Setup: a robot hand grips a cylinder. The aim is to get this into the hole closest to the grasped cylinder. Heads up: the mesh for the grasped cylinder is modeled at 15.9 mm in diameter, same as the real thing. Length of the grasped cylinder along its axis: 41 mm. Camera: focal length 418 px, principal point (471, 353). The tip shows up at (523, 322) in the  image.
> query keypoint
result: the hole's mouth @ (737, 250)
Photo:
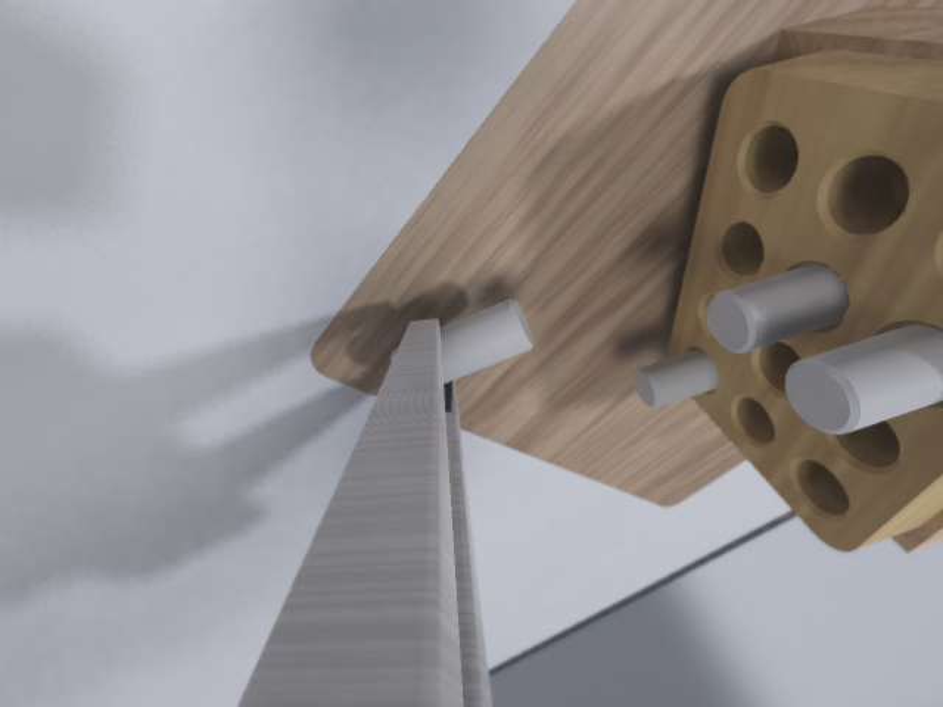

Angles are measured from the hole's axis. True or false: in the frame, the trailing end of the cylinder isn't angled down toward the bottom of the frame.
False

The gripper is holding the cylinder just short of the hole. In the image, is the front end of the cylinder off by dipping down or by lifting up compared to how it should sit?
up

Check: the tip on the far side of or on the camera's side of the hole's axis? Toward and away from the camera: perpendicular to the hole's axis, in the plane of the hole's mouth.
Far side

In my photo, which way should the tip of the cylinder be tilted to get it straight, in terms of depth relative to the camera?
Away from the camera

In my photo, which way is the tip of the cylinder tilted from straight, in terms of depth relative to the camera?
Toward the camera

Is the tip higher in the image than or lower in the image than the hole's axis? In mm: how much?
Lower, 2.3 mm
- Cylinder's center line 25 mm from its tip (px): (448, 354)
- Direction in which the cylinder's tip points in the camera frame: [0.89, -0.37, -0.27]
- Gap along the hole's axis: 67.2 mm
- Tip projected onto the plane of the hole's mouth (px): (734, 259)
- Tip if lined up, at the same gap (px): (523, 314)
